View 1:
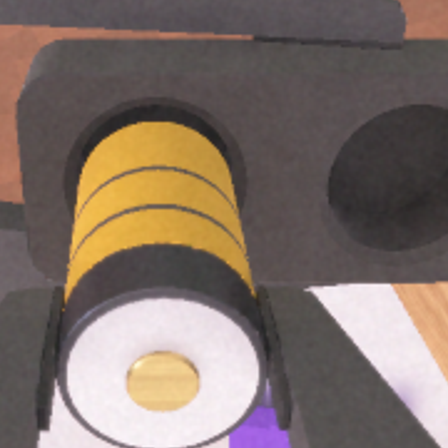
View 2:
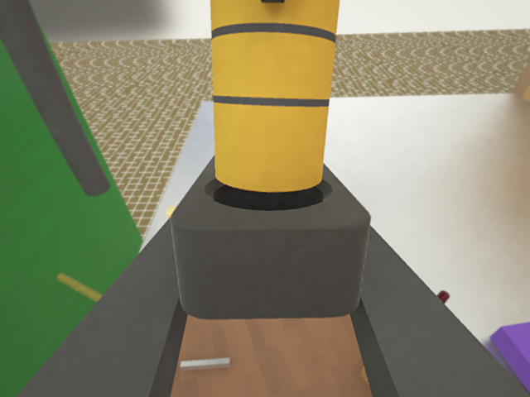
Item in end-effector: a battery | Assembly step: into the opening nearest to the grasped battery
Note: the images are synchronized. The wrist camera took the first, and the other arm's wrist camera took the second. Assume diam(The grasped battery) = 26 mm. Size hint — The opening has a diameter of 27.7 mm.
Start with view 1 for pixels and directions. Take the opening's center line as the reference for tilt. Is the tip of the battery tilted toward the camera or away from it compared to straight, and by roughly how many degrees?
Toward the camera, 2°

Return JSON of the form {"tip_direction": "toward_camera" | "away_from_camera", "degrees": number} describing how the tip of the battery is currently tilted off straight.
{"tip_direction": "toward_camera", "degrees": 2}

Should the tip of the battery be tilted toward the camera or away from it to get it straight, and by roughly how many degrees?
Away from the camera, 2°
